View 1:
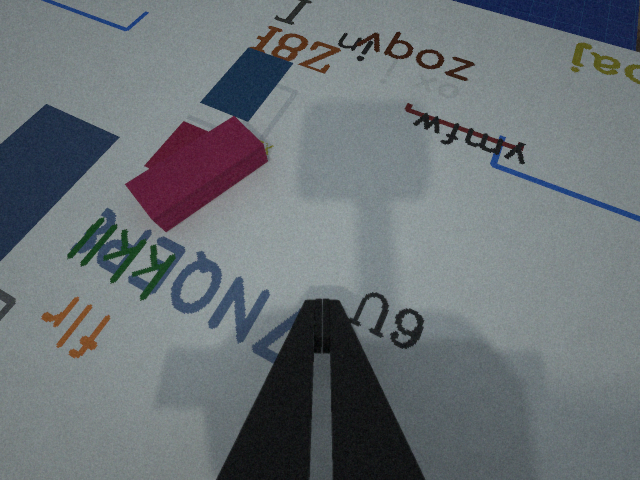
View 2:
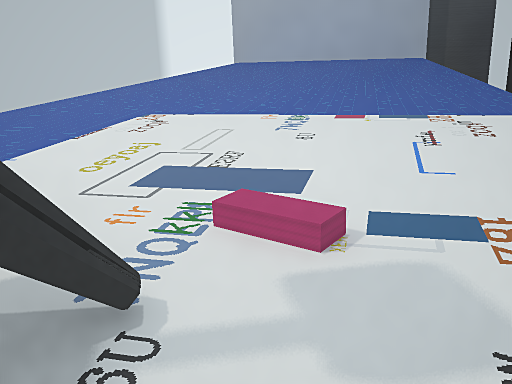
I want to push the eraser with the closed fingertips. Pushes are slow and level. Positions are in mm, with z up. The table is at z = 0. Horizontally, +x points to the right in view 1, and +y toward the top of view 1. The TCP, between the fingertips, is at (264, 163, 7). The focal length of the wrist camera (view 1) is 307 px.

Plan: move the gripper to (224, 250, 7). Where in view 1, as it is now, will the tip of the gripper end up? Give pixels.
(238, 121)

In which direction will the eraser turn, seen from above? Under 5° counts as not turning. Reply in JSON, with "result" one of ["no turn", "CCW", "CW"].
{"result": "CCW"}
